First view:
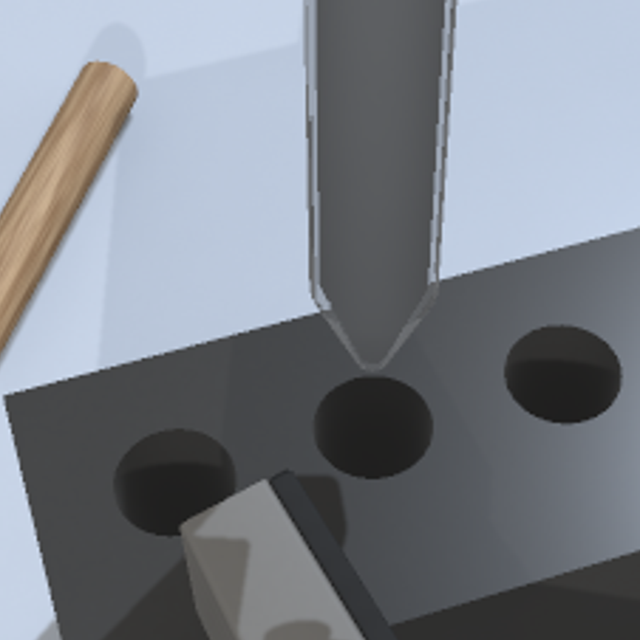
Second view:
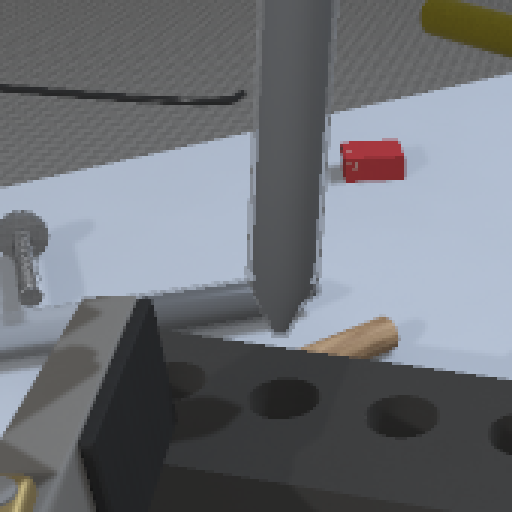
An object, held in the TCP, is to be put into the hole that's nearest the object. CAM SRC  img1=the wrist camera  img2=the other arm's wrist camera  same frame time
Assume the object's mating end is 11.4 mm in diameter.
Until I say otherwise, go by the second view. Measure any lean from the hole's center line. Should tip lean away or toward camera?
away
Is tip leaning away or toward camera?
toward
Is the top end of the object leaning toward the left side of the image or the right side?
Right side
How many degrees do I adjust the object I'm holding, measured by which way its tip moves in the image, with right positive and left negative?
6°
